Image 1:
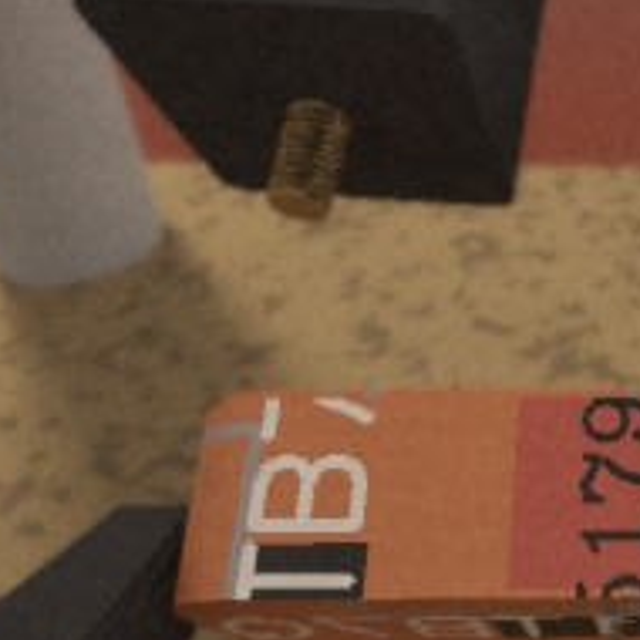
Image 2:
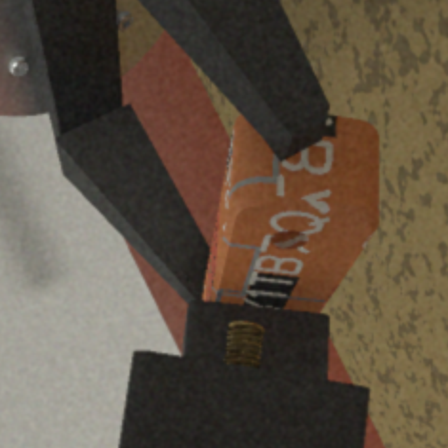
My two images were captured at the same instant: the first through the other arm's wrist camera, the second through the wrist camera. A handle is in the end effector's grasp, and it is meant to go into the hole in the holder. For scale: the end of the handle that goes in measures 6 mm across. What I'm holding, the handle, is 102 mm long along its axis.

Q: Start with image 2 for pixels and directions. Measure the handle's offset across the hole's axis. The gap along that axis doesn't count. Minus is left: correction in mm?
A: 7 mm
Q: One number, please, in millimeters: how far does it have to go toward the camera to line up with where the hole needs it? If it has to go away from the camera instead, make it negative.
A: -7 mm
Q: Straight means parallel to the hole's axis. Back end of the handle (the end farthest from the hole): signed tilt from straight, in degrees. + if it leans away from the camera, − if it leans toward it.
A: 5°
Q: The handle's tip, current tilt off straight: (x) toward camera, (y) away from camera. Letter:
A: x
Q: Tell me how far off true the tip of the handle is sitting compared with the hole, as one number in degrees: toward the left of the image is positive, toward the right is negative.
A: -4°
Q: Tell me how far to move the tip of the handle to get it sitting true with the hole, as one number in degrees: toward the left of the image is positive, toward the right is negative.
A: 4°
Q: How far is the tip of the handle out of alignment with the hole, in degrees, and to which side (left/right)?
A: 4 degrees, right
